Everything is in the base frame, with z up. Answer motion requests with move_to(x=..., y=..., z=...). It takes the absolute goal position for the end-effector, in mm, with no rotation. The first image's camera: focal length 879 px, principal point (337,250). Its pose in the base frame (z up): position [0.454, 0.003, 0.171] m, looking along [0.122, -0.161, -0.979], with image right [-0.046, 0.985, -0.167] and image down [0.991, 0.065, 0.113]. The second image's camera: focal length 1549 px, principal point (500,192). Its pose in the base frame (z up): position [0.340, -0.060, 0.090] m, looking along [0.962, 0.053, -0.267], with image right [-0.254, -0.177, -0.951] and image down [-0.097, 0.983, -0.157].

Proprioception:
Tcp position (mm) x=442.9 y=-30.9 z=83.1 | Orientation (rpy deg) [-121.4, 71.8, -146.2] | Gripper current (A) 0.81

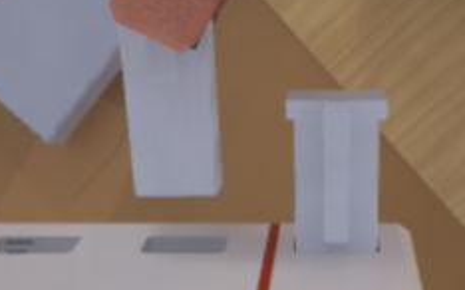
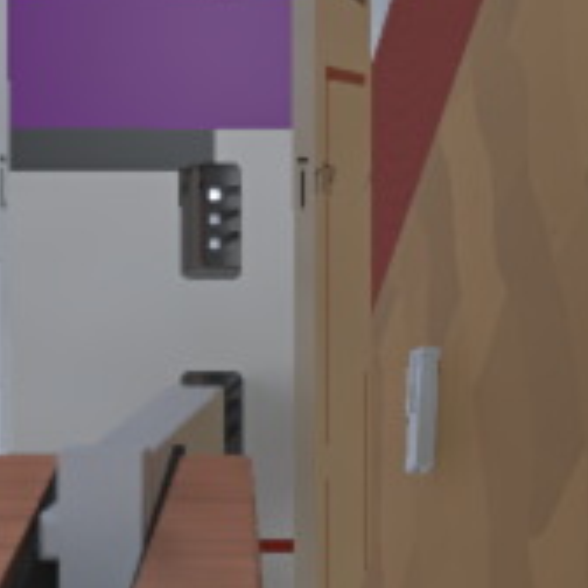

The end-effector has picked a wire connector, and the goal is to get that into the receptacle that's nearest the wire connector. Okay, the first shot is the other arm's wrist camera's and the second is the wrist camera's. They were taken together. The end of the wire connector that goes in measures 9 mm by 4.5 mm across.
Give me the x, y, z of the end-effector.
x=442.9 y=-30.9 z=83.1
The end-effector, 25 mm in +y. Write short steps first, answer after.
Now at x=442.9 y=-30.9 z=83.1
Move by x=0.0 y=25.0 z=0.0
x: 442.9 + 0.0 = 442.9
y: -30.9 + 25.0 = -5.9
z: 83.1 + 0.0 = 83.1
Final answer: move_to(x=442.9, y=-5.9, z=83.1)
